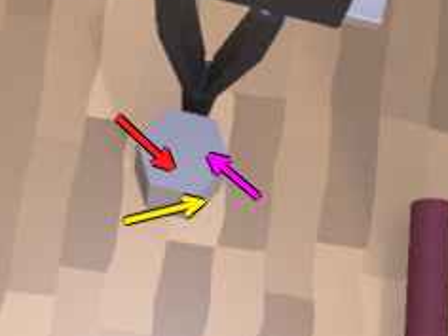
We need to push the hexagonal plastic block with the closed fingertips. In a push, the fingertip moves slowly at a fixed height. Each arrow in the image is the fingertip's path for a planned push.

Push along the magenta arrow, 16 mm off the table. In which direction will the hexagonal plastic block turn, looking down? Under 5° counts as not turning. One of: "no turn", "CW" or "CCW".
CCW
